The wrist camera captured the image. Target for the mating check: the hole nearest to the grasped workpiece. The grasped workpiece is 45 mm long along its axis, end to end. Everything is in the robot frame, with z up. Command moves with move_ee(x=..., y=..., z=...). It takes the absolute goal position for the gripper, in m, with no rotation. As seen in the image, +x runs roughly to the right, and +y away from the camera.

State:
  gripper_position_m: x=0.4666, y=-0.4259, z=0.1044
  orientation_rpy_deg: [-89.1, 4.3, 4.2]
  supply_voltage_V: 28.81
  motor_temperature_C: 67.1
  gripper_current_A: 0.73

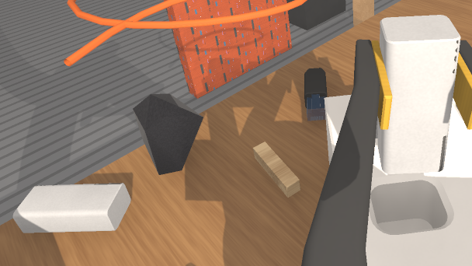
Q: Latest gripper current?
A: 0.73 A
